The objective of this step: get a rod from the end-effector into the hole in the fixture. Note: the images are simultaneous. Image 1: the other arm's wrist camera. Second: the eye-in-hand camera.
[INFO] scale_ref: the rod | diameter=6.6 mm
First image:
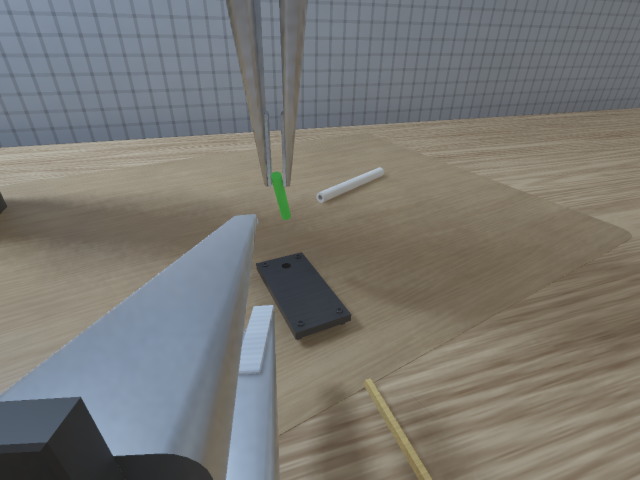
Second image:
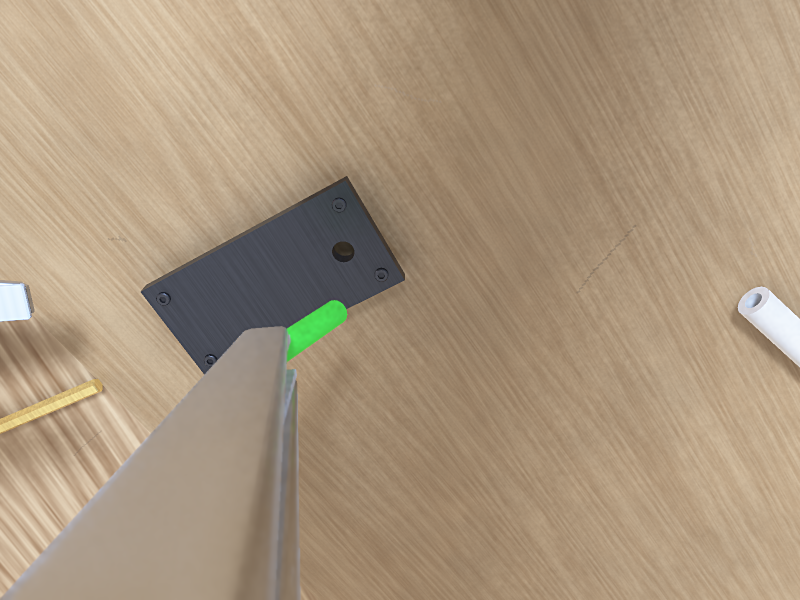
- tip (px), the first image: x=286, y=216
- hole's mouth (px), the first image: x=286, y=265
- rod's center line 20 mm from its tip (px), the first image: x=281, y=196
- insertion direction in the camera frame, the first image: [-0.02, 0.86, 0.52]
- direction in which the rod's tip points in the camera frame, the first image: [0.08, 0.57, 0.82]
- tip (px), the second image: x=336, y=312
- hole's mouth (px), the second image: x=343, y=251
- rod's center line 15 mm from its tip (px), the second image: x=306, y=332
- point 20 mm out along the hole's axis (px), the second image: x=337, y=277
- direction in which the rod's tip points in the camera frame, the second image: [0.42, -0.32, 0.85]
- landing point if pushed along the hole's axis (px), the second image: x=348, y=255
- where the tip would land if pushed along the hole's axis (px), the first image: x=288, y=264

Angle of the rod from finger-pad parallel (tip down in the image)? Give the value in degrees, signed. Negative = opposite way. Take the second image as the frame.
6

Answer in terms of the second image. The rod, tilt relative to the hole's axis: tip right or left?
right

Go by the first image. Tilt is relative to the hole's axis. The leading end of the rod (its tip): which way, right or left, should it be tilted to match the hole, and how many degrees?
Left, 8°

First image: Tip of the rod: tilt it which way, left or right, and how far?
8° to the left
